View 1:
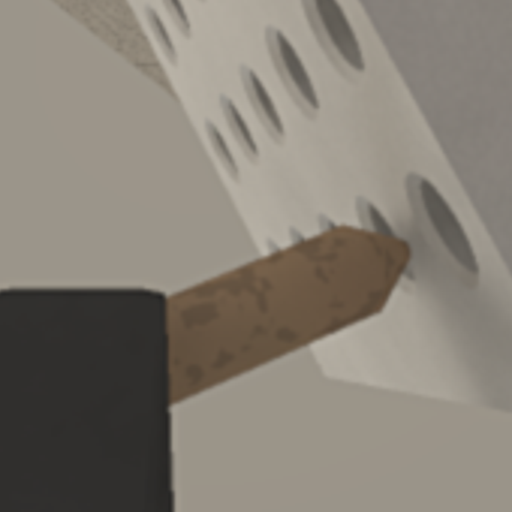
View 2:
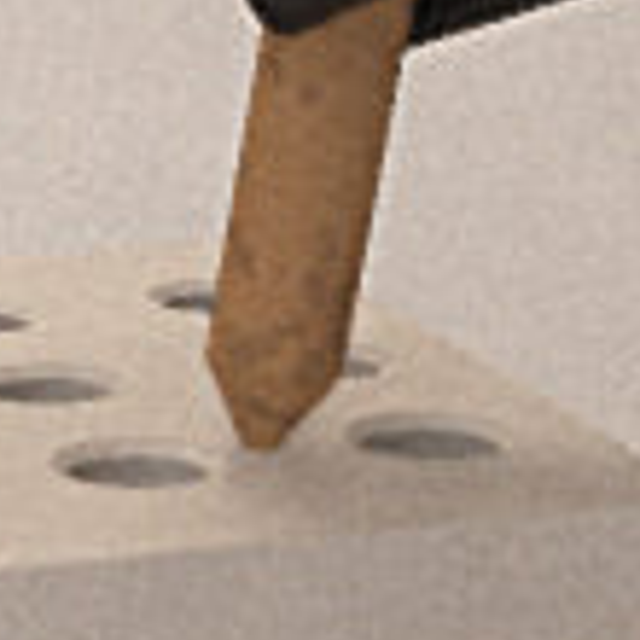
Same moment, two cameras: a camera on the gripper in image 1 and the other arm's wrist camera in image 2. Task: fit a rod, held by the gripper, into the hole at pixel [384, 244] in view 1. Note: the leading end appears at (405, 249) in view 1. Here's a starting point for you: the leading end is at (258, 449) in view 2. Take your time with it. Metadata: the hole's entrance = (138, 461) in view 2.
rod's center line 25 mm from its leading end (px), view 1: (213, 331)
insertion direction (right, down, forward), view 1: [0.88, -0.44, 0.19]
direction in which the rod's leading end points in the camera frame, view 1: [0.89, -0.30, 0.35]
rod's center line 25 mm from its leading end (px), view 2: (318, 118)
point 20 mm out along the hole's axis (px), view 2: (143, 200)
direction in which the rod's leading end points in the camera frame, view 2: [-0.14, 0.95, 0.27]
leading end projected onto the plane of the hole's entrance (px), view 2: (257, 454)
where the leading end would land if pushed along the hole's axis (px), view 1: (408, 247)
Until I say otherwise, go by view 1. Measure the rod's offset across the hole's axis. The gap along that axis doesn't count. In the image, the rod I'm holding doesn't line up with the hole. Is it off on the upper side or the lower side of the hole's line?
lower
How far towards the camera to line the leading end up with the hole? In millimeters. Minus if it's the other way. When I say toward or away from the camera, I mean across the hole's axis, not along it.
-9
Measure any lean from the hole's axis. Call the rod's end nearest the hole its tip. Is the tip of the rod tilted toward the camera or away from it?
away
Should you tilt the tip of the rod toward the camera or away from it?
toward
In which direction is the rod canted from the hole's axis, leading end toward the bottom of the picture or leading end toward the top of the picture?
down
